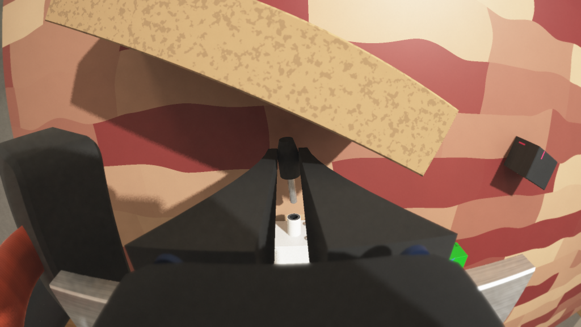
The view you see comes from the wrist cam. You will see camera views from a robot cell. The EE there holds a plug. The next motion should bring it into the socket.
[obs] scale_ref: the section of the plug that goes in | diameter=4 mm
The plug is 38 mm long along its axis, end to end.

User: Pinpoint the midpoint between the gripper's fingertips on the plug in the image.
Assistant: (287, 153)
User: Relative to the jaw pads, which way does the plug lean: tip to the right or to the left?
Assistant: right
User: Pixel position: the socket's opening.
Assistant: (293, 216)
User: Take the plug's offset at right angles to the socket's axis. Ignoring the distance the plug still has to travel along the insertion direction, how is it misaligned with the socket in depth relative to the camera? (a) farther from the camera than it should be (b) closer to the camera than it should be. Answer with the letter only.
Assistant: a
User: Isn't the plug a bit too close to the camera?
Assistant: No
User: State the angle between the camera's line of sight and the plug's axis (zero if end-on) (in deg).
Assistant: 55°
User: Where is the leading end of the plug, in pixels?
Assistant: (293, 202)
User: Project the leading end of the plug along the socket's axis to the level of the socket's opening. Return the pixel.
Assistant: (294, 214)
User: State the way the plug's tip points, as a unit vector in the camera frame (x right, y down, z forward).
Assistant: [0.11, 0.89, 0.45]
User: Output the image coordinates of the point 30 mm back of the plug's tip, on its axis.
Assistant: (287, 154)
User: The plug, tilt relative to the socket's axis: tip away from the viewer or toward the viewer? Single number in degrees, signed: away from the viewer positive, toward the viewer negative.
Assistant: 6
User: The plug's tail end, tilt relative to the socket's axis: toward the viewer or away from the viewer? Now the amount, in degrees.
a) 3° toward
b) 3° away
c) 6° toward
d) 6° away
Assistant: c
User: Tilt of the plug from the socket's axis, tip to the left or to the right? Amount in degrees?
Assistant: right, 5°
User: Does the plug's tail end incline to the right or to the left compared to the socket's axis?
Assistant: left
